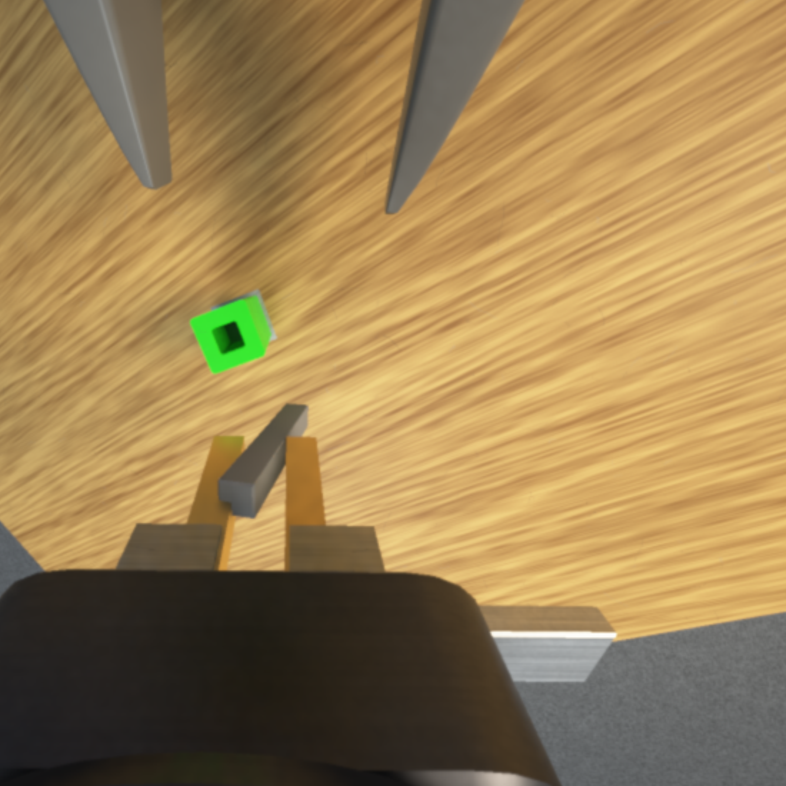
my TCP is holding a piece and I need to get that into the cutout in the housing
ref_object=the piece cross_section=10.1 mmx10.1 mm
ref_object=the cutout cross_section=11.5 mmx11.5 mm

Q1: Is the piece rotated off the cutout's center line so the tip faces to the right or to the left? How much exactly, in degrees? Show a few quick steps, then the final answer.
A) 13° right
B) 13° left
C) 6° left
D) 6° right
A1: Tip at [297, 414]
50 mm back along its center line: [264, 460]
If it were straight, that would be at [300, 465]
The difference has a component of 35.8 px to the left
At about 3.16 px/mm, that's 35.8 / 3.16 = 11.3 mm
Its rear end leans asin(11.3 / 50) = 13° that way, so its tip points to the right
So: A

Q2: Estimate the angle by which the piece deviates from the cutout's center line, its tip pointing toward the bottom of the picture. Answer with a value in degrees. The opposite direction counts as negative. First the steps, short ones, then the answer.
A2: Tip at [297, 414]
50 mm back along its center line: [264, 460]
If it were straight, that would be at [300, 465]
The difference has a component of 3.4 px toward the top of the picture
At about 2.87 px/mm, that's 3.4 / 2.87 = 1.2 mm
Its rear end leans asin(1.2 / 50) = 1° that way, so its tip points toward the bottom of the picture
So: +1

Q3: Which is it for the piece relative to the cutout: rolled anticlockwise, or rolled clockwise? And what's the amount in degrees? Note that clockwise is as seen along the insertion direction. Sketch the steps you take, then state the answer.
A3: Across its tip, its midline runs from [287, 413] to [307, 415]
Matched to the cutout, that would run from [287, 417] to [306, 412]
So it's rolled about 21° clockwise
So: clockwise, 21°

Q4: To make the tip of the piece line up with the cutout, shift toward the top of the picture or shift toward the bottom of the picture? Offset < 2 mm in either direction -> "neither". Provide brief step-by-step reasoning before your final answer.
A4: Tip at [297, 414], cutout at [228, 337]
Gap along the axis ≈ 7.2 mm
Pushed straight in, it lands at [296, 409]
Its miss has a component of 71.8 px toward the bottom of the picture
Scale that way ≈ 2.22 px/mm
Offset = 71.8 / 2.22 = 32.3 mm
So: up

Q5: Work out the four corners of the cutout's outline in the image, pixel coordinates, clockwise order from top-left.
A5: [210, 329], [235, 320], [245, 345], [221, 355]

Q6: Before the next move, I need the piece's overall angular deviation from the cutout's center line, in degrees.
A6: 13°

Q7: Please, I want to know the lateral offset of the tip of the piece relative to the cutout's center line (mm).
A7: 43.9 mm
